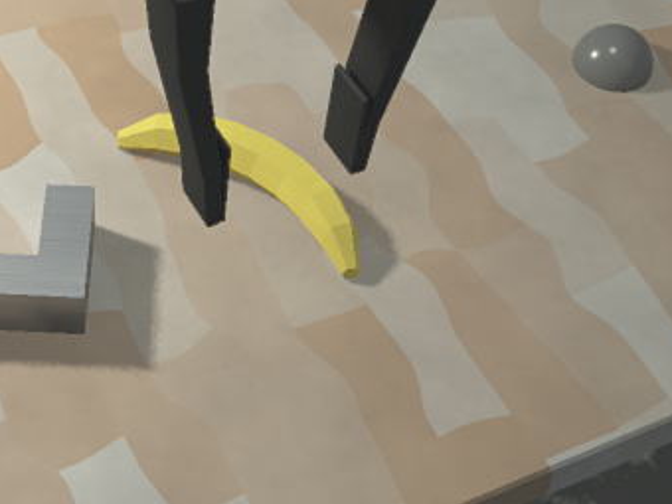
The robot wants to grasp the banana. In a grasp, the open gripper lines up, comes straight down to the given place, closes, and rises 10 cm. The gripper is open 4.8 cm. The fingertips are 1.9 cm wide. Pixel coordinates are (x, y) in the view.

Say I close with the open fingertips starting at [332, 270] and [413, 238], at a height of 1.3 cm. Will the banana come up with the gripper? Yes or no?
No
